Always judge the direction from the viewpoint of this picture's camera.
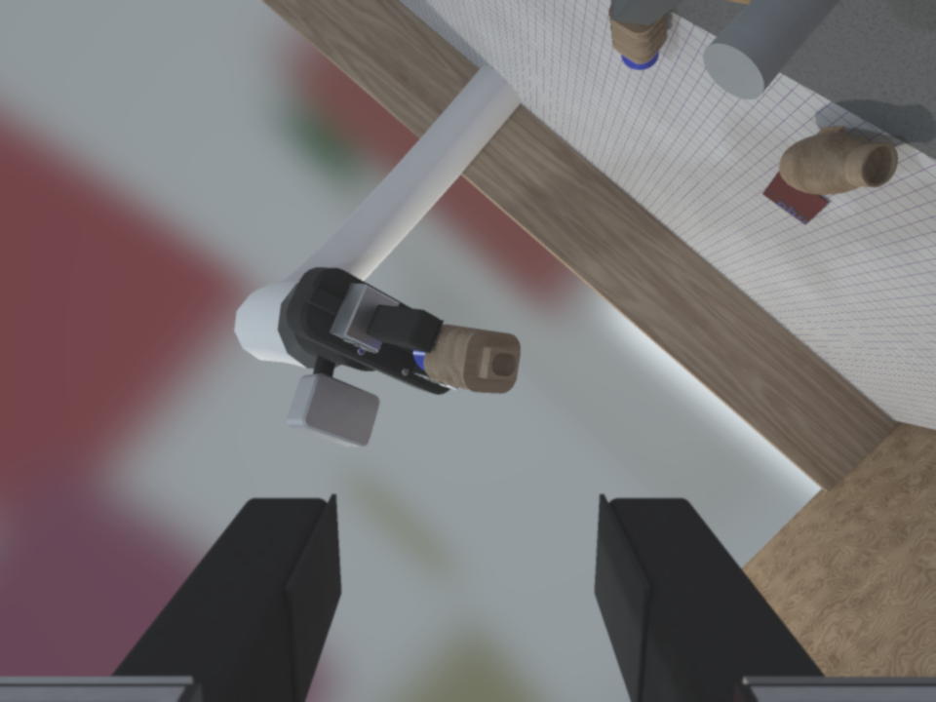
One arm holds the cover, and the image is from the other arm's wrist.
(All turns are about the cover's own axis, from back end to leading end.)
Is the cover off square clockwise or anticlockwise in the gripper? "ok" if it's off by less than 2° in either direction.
Anticlockwise
